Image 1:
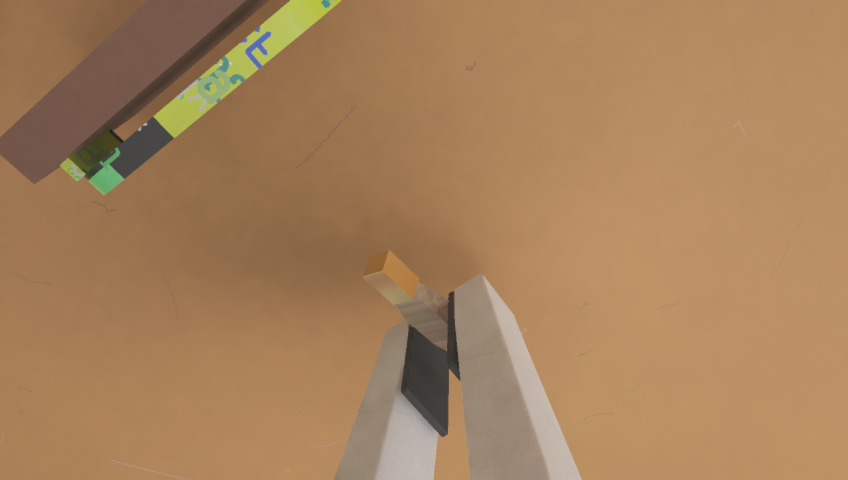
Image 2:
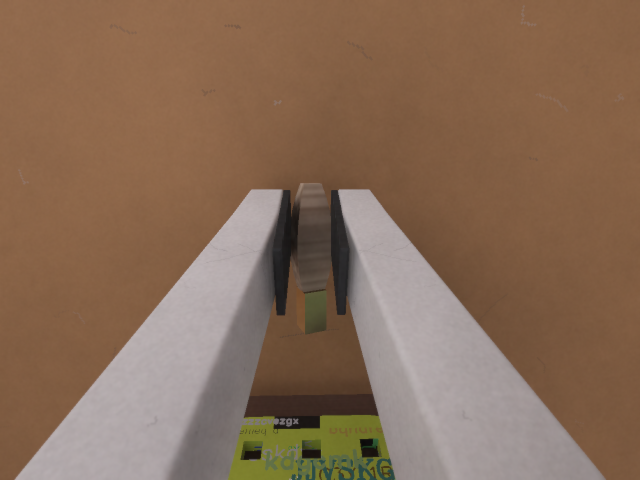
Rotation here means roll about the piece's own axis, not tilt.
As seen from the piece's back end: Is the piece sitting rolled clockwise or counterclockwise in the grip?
Counterclockwise

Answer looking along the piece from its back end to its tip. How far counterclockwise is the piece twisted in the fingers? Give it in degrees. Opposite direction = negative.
+22.7

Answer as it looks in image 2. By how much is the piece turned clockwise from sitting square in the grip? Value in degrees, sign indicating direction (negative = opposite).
-22.7
